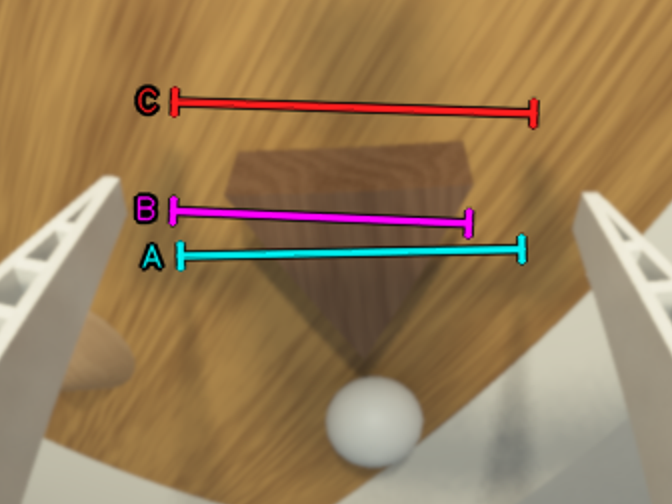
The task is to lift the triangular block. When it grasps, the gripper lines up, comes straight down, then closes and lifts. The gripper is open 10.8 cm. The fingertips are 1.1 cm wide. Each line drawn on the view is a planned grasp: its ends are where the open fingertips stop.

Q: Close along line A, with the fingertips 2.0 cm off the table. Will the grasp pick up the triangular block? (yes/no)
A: yes
